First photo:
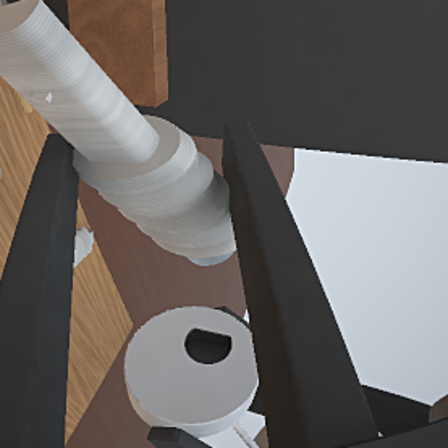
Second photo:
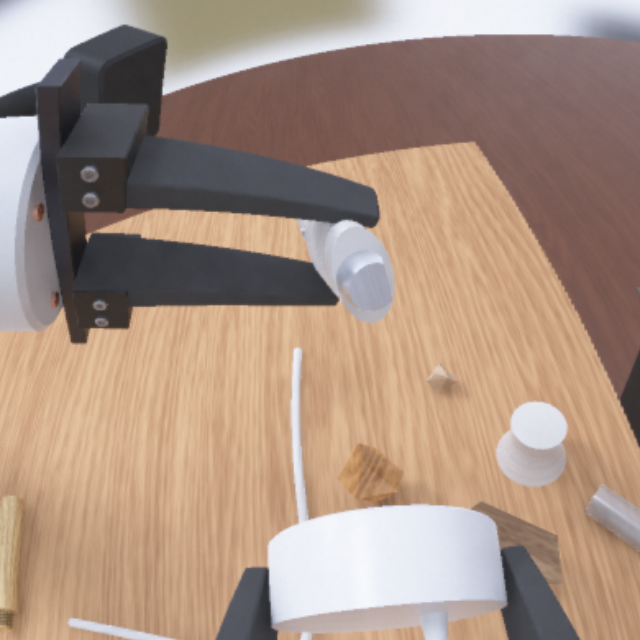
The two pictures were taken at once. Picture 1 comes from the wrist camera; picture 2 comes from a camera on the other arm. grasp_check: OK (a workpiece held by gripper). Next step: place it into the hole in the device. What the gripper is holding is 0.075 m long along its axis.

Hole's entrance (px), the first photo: (208, 343)
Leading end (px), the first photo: (214, 240)
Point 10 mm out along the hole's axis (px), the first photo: (209, 330)
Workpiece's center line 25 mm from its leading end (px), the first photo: (162, 189)
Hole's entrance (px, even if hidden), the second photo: (424, 533)
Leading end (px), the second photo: (374, 287)
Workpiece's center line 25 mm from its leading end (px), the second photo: (345, 258)
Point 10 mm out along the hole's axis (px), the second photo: (418, 485)
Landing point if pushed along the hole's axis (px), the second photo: (403, 535)
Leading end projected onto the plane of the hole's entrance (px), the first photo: (204, 353)
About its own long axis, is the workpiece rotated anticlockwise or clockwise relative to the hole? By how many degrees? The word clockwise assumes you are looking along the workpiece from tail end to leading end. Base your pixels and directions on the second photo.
8° clockwise
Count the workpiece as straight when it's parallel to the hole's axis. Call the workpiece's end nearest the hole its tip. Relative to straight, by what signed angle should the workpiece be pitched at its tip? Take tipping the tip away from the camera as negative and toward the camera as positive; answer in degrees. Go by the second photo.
-24°
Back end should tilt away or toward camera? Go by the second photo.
toward
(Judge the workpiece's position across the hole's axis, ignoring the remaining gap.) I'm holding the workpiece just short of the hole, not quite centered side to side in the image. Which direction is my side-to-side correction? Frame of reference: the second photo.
Rightward.
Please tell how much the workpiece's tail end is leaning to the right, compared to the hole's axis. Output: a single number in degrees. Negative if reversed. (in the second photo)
-17
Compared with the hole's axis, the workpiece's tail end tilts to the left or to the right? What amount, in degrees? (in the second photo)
17° left
